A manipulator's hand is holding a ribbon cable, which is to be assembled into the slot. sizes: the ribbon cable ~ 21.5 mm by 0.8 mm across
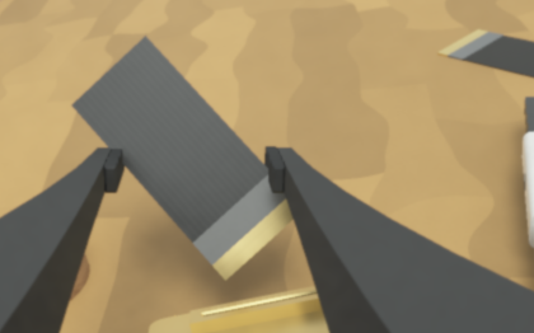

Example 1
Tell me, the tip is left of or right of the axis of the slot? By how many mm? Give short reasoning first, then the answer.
Tip at (265, 244), slot at (259, 303)
Gap along the axis ≈ 8.2 mm
Pushed straight in, it lands at (273, 282)
Its miss has a component of 17.1 px right
Scale that way ≈ 5.1 px/mm
Offset = 17.1 / 5.1 = 3.4 mm
=> Right, 3.4 mm
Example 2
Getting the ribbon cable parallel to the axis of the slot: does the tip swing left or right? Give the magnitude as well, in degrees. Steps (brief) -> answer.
Tip at (265, 244)
30 mm back along its center line: (167, 135)
If it were straight, that would be at (235, 98)
The difference has a component of 76.0 px left
At about 4.99 px/mm, that's 76.0 / 4.99 = 15.2 mm
Its tail end leans asin(15.2 / 30) = 30° that way, so its tip points right
=> Left, 30°
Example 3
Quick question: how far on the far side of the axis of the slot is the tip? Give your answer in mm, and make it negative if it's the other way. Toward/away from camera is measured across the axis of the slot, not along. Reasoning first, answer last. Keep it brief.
Tip at (265, 244), slot at (259, 303)
Gap along the axis ≈ 8.2 mm
Pushed straight in, it lands at (273, 282)
Its miss has a component of 17.5 px away from the camera
Scale that way ≈ 1.84 px/mm
Offset = 17.5 / 1.84 = 9.5 mm
=> 9.5
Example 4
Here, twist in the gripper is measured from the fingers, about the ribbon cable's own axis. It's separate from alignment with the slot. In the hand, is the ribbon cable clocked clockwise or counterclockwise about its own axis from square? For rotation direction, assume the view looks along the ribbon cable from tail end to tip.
Clockwise
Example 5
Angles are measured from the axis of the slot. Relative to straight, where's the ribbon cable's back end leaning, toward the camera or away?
It's leaning away from the camera.
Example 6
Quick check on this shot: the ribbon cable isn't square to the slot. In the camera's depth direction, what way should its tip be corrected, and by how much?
Away from the camera, 17°
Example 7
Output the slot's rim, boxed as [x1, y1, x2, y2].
[203, 290, 317, 315]
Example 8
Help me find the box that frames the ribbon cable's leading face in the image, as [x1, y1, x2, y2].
[226, 209, 304, 279]
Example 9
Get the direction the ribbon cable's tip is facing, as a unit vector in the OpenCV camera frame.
[0.66, 0.74, -0.14]
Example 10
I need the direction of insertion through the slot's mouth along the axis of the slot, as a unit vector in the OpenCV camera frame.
[0.21, 0.96, 0.17]
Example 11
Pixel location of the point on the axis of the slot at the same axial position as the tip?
(251, 262)
